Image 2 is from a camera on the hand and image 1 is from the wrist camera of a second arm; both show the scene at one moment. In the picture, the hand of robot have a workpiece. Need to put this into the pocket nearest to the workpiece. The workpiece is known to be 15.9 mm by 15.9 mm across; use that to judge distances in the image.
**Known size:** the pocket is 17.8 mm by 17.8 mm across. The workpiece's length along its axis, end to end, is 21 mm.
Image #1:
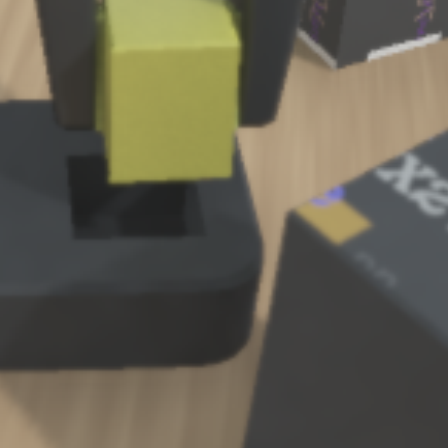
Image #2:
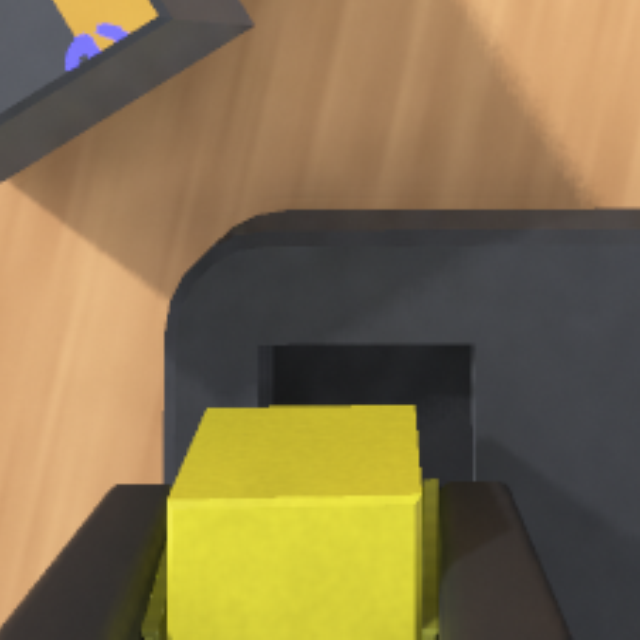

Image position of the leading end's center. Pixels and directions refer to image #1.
x=163, y=145
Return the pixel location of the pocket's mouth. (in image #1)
x=134, y=194
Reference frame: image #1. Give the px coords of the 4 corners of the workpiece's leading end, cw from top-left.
x=104, y=116, x=210, y=111, x=226, y=177, x=113, y=182
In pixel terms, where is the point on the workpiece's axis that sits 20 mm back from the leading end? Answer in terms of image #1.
x=167, y=17
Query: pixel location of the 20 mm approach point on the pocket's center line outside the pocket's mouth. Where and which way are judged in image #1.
x=142, y=73
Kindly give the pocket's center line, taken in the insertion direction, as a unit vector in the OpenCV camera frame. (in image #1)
[0.02, 0.79, 0.62]
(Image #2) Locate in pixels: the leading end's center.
x=311, y=508
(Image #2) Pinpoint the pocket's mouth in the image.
x=366, y=454
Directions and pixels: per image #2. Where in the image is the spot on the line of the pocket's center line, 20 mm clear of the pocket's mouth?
x=352, y=541
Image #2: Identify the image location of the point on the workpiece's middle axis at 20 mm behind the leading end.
x=295, y=622
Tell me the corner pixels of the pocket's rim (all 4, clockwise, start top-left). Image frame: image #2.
x=257, y=344, x=475, y=343, x=475, y=565, x=256, y=567
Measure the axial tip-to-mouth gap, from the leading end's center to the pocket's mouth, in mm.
6.6 mm
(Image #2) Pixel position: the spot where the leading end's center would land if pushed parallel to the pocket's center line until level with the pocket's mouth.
x=318, y=482
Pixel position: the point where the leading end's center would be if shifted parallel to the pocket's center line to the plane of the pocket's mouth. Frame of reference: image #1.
x=160, y=183
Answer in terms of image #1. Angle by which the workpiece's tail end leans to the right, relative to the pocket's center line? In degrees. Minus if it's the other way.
-2
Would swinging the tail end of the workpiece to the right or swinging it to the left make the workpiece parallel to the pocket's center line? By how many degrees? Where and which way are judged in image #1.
Right, 2°
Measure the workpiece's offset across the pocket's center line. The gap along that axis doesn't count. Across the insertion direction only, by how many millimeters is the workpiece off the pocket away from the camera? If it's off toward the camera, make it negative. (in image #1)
+2.7 mm
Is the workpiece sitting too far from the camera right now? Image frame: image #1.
Yes
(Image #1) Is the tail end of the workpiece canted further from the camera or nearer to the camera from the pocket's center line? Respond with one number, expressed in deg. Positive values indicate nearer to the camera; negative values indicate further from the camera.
-1
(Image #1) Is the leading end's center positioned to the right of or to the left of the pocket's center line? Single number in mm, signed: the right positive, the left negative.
3.5
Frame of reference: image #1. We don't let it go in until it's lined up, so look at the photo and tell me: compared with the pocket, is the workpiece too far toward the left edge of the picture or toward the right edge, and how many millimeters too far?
Toward the right edge, 3.5 mm
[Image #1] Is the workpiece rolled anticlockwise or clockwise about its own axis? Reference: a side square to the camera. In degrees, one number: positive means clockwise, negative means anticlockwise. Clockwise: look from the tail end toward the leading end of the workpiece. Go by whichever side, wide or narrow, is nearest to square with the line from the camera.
-8
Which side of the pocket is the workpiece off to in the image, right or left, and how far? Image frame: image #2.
Left, 3.4 mm
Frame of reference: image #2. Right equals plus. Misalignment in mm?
-3.4 mm
